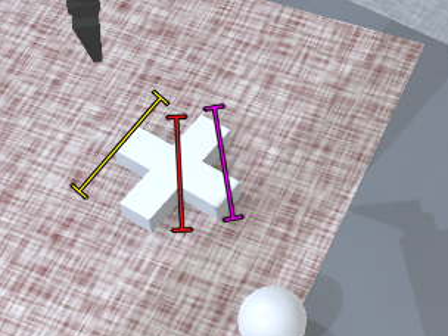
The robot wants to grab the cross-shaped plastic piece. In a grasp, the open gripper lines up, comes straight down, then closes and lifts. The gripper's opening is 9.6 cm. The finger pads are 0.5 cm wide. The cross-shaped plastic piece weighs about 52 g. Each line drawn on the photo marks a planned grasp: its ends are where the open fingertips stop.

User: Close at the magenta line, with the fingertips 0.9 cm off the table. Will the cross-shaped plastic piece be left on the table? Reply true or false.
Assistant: true
